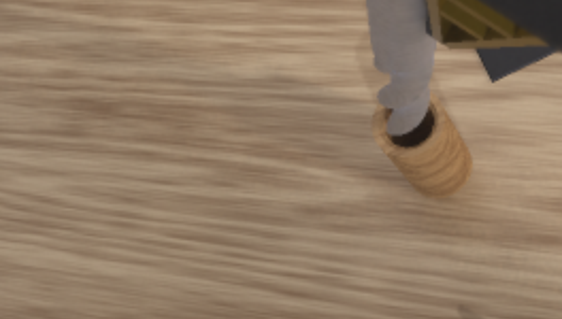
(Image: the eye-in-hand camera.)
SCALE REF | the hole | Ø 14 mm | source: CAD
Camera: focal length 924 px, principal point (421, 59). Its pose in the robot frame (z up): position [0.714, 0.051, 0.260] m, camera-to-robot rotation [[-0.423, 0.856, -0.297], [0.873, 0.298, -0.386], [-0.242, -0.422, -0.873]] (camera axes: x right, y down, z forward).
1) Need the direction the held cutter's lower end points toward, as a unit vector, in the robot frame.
[-0.05, -0.31, -0.95]

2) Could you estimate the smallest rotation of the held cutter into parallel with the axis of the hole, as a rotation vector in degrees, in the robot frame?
[18, -3, 0]

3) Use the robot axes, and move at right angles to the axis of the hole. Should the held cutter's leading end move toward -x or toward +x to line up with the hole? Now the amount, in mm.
0.0 mm

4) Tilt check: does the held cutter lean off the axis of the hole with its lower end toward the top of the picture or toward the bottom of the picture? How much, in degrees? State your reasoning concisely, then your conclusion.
Lower end at (403, 115)
50 mm back along its center line: (403, 66)
If it were straight, that would be at (343, 30)
The difference has a component of 37.2 px toward the bottom of the picture
At about 4.17 px/mm, that's 37.2 / 4.17 = 8.9 mm
Its upper end leans asin(8.9 / 50) = 10° that way, so its lower end points toward the top of the picture
Answer: 10° up

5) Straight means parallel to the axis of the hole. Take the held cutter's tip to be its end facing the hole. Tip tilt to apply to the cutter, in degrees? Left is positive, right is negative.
-15°
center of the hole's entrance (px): (407, 121)
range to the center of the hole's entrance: 24.8 cm
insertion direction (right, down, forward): [0.24, 0.42, 0.87]
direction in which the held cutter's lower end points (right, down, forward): [-0.02, 0.27, 0.96]
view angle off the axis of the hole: 26°
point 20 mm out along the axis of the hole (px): (387, 91)
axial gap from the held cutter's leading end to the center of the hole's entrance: 4.0 mm
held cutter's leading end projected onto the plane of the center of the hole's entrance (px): (407, 120)
